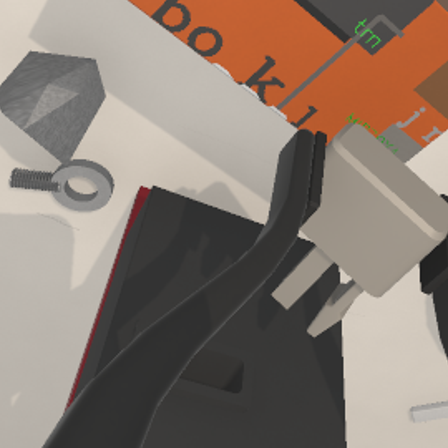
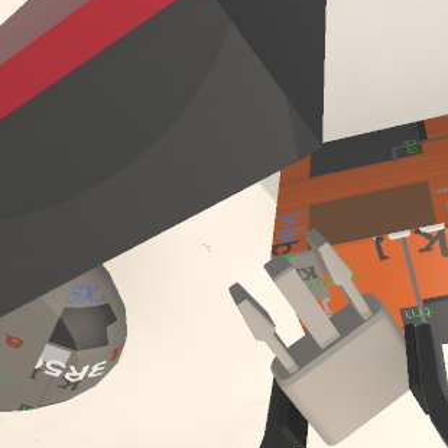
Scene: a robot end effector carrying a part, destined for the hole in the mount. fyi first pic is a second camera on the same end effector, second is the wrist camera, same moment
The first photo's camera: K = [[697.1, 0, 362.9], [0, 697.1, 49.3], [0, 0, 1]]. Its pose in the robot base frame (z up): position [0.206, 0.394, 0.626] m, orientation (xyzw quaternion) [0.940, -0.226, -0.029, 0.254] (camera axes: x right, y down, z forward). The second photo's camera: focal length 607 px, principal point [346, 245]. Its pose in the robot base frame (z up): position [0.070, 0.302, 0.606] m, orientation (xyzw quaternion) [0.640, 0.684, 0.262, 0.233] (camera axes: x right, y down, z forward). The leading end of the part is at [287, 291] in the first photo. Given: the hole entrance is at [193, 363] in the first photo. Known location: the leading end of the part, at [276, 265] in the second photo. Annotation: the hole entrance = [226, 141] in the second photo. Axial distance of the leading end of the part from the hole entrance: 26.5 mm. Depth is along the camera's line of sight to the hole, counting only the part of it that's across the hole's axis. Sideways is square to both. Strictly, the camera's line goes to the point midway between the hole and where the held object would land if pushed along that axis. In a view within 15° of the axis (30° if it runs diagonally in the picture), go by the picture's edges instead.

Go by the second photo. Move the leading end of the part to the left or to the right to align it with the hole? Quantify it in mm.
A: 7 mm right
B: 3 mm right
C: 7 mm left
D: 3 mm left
A
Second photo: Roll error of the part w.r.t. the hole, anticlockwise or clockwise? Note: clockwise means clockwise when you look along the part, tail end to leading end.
Clockwise
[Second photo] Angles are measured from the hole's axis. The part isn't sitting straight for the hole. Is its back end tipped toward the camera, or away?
Toward
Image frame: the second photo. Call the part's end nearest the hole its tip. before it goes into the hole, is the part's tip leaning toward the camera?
no
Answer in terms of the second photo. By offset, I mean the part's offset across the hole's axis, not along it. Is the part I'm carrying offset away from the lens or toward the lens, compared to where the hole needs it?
It's offset away from the lens.
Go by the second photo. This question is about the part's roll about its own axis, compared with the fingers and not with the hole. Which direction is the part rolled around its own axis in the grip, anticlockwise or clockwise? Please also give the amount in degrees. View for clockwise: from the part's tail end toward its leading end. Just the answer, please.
Clockwise, 26 degrees
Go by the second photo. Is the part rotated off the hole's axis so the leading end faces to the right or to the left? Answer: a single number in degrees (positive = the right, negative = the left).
7
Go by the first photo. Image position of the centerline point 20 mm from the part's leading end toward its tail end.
[337, 239]
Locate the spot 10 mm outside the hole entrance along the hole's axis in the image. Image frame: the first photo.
[212, 334]
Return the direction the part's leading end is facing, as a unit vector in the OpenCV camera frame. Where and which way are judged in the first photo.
[-0.54, 0.68, 0.49]
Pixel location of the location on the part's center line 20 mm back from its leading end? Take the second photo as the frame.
[327, 337]
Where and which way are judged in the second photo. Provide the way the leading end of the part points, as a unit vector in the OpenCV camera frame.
[-0.45, -0.74, -0.49]
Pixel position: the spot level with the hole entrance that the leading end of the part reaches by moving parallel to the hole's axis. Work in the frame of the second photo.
[181, 162]
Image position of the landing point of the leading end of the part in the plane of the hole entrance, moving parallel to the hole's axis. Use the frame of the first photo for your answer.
[234, 367]
